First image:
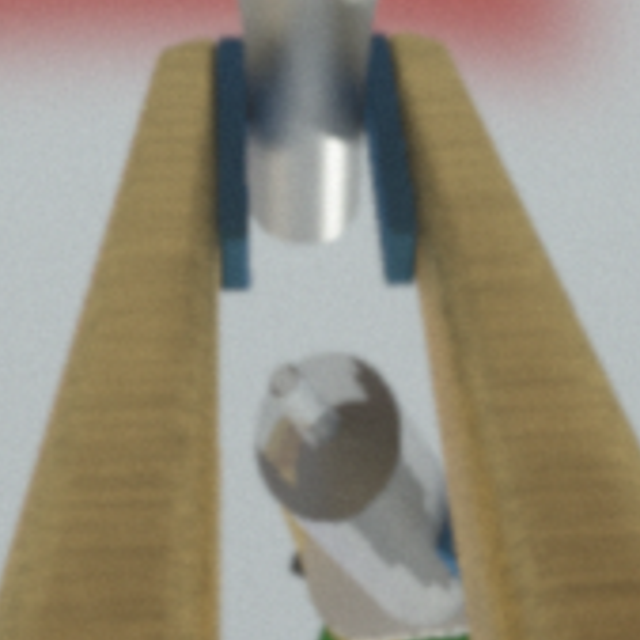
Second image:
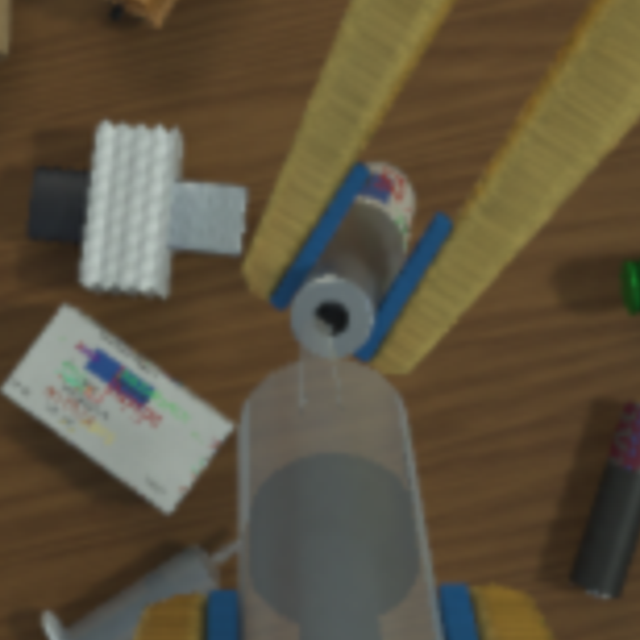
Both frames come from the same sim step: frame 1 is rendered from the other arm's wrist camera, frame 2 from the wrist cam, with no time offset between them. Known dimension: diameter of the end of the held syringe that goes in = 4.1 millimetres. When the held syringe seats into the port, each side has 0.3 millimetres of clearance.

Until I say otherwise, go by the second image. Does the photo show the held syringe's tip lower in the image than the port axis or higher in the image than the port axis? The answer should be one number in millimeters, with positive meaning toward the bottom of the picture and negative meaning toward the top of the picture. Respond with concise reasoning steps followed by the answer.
Tip at (315, 331), port at (331, 318)
Gap along the axis ≈ 23.8 mm
Pushed straight in, it lands at (332, 289)
Its miss has a component of 29.1 px toward the top of the picture
Scale that way ≈ 7.63 px/mm
Offset = 29.1 / 7.63 = 3.8 mm
So: -3.8

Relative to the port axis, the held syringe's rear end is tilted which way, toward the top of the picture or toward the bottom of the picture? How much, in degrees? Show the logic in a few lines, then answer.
Tip at (315, 331)
30 mm back along its center line: (329, 504)
If it were straight, that would be at (286, 404)
The difference has a component of 105.0 px toward the bottom of the picture
At about 10.43 px/mm, that's 105.0 / 10.43 = 10.1 mm
Its rear end leans asin(10.1 / 30) = 20° that way, so its tip points toward the top of the picture
So: 20 degrees down
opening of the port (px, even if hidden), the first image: (303, 197)
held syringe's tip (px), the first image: (283, 380)
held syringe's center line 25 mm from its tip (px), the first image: (342, 452)
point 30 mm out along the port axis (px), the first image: (299, 384)
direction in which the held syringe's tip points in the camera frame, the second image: [-0.04, -0.45, 0.89]
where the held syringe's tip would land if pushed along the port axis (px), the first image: (285, 229)
